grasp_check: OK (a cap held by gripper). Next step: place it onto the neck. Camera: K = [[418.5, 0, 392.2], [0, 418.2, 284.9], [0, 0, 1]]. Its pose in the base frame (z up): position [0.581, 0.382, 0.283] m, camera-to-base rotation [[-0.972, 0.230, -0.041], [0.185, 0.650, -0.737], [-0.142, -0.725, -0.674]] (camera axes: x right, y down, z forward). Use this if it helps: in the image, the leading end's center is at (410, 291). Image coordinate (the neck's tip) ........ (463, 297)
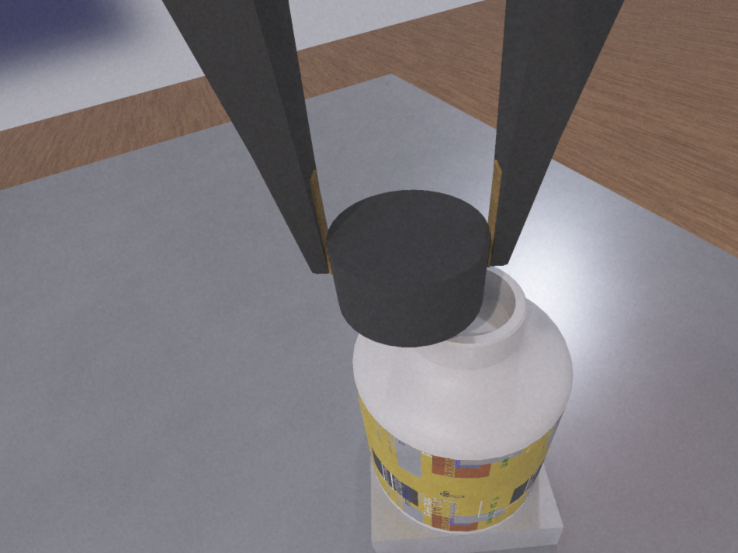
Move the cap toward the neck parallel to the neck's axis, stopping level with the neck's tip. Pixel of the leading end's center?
(411, 314)

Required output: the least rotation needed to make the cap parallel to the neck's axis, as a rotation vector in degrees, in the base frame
[0, 0, 0]

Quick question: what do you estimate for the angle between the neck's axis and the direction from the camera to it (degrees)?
46

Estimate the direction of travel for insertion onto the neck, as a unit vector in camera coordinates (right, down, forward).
[0.06, 0.73, 0.68]

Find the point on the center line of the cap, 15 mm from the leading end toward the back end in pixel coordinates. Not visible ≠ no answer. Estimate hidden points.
(408, 261)

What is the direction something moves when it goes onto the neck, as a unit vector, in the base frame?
[0.08, -0.01, -1.00]

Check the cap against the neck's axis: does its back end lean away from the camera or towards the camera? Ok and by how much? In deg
0°

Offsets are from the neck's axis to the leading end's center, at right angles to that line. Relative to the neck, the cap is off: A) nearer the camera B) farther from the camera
A

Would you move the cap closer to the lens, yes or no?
No

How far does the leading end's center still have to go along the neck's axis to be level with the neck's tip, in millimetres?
12.8 mm

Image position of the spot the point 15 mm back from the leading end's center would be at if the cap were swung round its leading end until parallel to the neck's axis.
(408, 261)

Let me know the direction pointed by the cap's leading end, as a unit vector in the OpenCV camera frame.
[0.06, 0.73, 0.68]

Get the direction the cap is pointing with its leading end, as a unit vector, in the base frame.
[0.08, -0.01, -1.00]

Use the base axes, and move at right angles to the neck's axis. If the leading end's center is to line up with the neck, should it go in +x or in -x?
-x

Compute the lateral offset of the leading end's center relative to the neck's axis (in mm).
23.5
